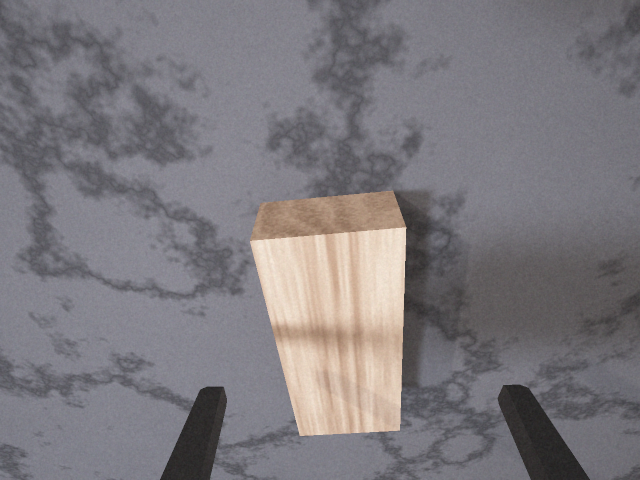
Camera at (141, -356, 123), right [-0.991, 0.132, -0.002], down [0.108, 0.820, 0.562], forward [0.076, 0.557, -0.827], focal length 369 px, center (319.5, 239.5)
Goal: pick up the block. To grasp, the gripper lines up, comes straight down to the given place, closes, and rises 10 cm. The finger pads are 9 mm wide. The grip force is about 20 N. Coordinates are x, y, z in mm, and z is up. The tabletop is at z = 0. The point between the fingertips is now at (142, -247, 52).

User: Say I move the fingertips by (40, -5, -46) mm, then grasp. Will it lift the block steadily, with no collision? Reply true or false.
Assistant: false

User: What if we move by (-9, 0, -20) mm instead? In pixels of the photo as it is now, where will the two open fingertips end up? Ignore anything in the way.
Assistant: (259, 342) and (502, 340)

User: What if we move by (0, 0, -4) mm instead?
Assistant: (228, 382) and (495, 380)

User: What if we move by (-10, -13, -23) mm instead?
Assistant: (255, 311) and (507, 309)

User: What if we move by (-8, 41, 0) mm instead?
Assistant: (274, 454) and (506, 453)
